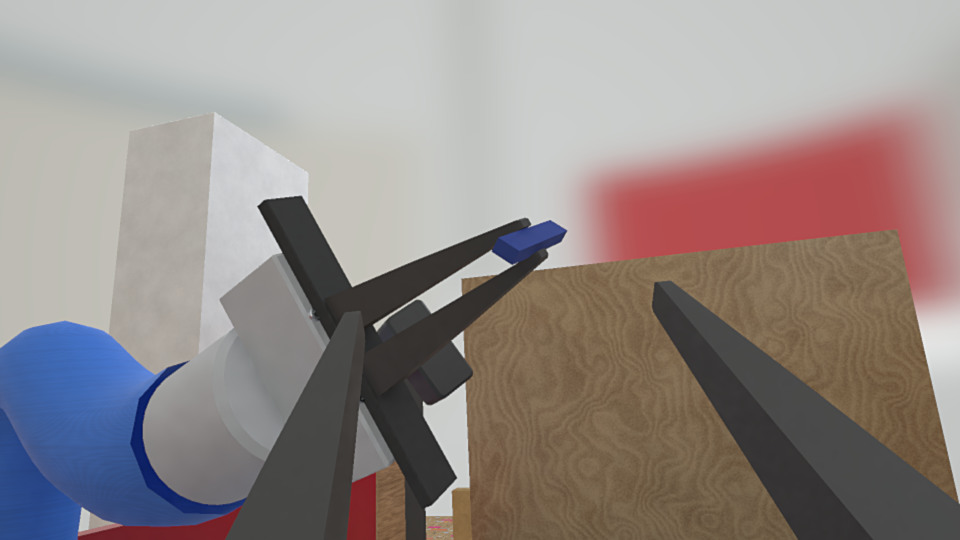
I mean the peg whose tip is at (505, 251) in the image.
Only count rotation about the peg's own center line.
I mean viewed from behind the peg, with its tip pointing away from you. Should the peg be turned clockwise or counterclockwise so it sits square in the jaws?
Counterclockwise
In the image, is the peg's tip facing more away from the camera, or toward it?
Toward
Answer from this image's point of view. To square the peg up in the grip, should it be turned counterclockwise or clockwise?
Clockwise
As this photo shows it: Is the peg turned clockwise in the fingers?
No
